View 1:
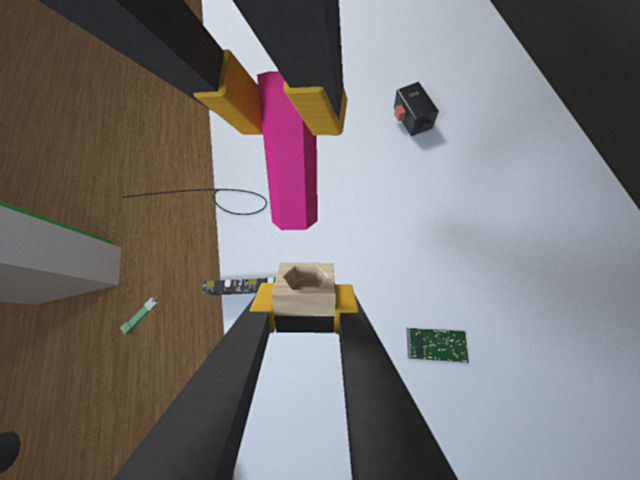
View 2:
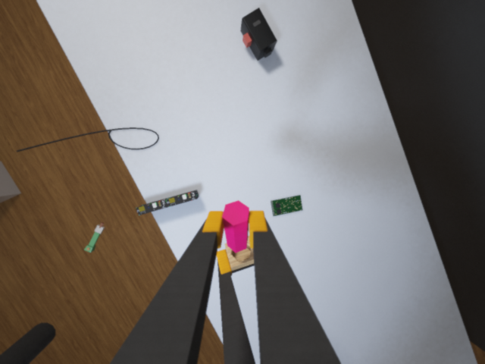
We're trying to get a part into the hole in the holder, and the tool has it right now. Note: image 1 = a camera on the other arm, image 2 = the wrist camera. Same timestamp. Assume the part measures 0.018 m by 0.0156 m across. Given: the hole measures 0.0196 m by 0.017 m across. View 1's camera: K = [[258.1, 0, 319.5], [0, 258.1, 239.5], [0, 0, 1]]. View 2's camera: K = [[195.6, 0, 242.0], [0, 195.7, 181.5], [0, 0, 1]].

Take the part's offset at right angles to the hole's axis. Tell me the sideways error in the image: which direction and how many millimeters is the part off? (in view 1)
Left, 3.6 mm
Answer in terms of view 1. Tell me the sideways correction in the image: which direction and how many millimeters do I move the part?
Right, 3.6 mm
